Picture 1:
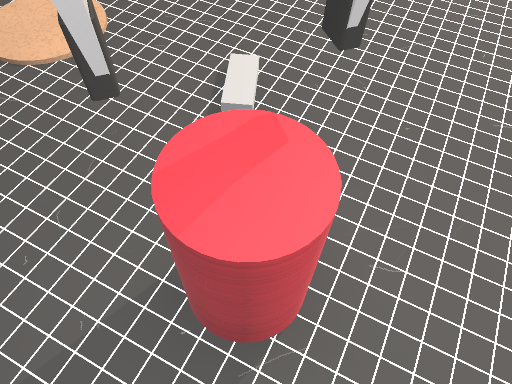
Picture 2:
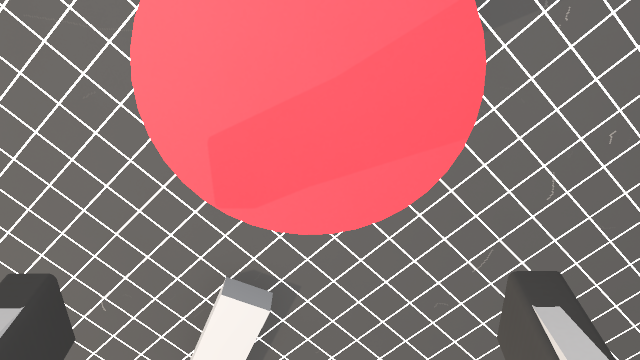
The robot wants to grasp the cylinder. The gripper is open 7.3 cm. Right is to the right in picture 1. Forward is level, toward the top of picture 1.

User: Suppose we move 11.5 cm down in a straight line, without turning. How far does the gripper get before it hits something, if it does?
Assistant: About 9.3 cm
